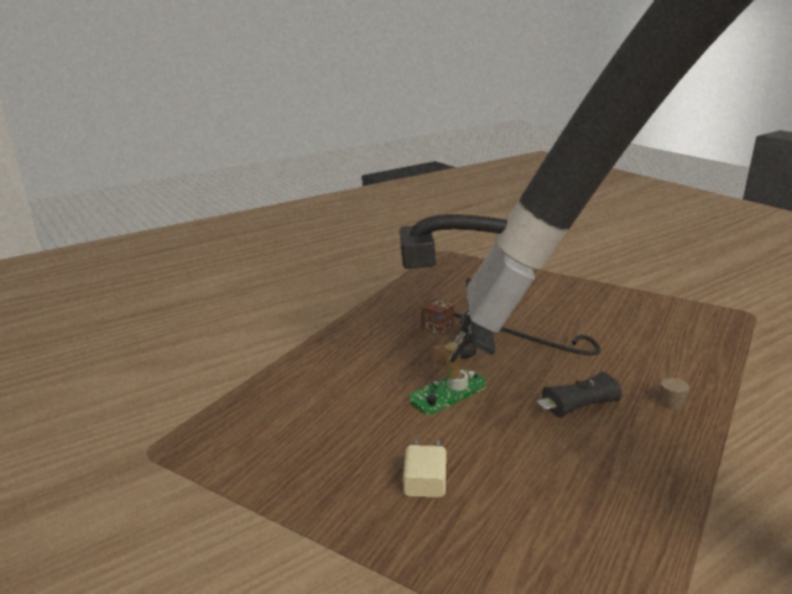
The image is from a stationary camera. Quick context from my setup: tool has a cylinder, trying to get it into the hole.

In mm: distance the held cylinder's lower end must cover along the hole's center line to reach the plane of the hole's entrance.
0.4 mm
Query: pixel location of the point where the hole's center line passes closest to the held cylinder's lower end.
(457, 375)
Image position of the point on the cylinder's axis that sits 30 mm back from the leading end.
(452, 350)
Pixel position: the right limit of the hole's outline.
(465, 375)
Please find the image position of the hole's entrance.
(457, 375)
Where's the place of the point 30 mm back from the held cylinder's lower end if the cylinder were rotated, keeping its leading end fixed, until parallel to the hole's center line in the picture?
(454, 350)
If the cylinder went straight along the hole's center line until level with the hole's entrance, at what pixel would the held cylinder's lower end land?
(453, 377)
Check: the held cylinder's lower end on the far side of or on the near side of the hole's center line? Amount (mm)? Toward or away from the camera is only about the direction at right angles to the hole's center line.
Unclear from this view: probably between 11.0 mm to the near side and 1.0 mm to the near side. A closer look or another angle would help.
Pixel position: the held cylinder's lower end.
(453, 376)
